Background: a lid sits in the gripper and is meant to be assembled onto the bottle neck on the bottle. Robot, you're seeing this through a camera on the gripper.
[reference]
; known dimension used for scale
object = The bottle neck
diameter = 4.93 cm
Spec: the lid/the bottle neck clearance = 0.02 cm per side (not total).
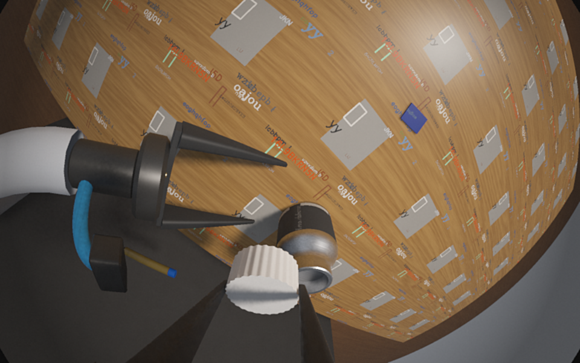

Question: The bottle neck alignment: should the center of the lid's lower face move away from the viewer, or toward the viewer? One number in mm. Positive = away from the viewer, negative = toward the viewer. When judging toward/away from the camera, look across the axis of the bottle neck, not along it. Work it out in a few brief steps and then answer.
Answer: Leading end at [265, 268], bottle neck at [308, 282]
Gap along the axis ≈ 14.7 mm
Pushed straight on, it lands at [267, 255]
Its miss has a component of 25.8 px toward the viewer
Scale that way ≈ 0.64 px/mm
Offset = 25.8 / 0.64 = 40.3 mm
Answer: 40.3

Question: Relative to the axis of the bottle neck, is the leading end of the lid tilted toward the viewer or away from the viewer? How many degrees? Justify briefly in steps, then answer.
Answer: If it were straight, the lid would be seen about 51° from end-on
It's seen about 50° from end-on
Its rear end leans 51 - 50 = 1° toward the viewer, so its leading end points away from the viewer
Answer: Away, 1 degree

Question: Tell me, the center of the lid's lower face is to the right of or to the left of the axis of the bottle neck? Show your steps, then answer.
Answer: Leading end at [265, 268], bottle neck at [308, 282]
Gap along the axis ≈ 14.7 mm
Pushed straight on, it lands at [267, 255]
Its miss has a component of 42.3 px to the left
Scale that way ≈ 1.06 px/mm
Offset = 42.3 / 1.06 = 39.9 mm
Answer: Left
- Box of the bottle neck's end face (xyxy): [285, 268, 331, 294]
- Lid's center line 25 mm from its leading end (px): [262, 292]
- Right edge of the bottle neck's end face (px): [331, 281]
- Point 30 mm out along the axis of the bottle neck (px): [310, 307]
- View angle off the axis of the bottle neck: 55 degrees
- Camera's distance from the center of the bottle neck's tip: 21.9 cm
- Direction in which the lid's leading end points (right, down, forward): [0.01, -0.43, 0.90]
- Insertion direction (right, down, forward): [0.02, -0.45, 0.89]
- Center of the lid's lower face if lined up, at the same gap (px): [309, 294]
